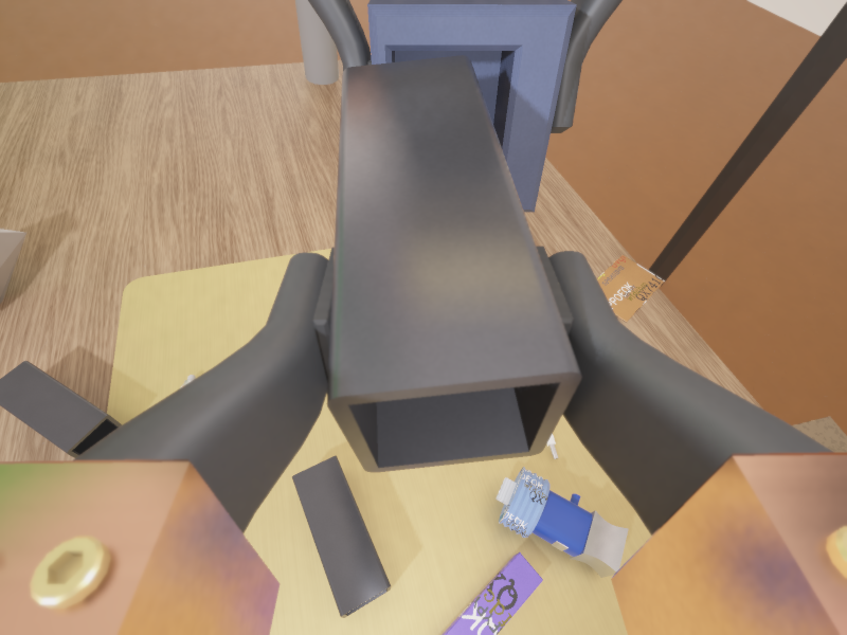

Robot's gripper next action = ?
Tilt the grasped profile's back end 3 degrees left and 12 degrees closer to the camera, pivoting on its tip. Twist it 4 degrees clockwise, as seen from its back end. Shift the grasped profile 10.4 mm right and 1.8 mm farther from the camera. Then guide it straight in.

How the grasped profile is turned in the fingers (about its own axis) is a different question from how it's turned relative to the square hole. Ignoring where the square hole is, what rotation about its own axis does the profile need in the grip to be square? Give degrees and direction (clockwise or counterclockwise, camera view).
4° clockwise

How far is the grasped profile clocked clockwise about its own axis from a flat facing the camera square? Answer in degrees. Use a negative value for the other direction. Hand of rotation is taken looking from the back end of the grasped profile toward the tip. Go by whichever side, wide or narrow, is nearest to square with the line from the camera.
3

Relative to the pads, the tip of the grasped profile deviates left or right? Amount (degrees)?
left, 4 degrees
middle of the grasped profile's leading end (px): (411, 124)
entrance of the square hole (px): (450, 118)
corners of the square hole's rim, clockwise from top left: (391, 52), (516, 52), (500, 172), (396, 173)
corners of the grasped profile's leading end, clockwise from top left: (340, 68), (472, 54), (467, 169), (362, 180)
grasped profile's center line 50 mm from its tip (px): (431, 268)
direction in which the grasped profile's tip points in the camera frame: [-0.09, -0.81, 0.58]
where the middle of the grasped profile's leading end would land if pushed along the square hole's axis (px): (411, 115)
